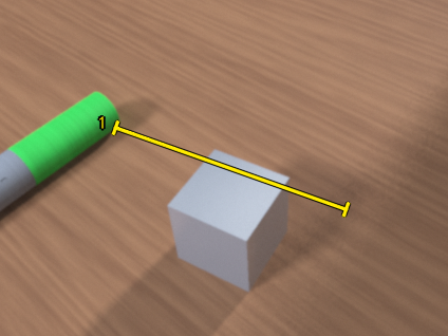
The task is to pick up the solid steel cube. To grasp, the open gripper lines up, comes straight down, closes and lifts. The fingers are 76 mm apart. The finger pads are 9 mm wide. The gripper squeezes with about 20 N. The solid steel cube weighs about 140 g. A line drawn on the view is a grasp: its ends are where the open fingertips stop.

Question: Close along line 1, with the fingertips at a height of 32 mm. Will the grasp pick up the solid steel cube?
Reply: No
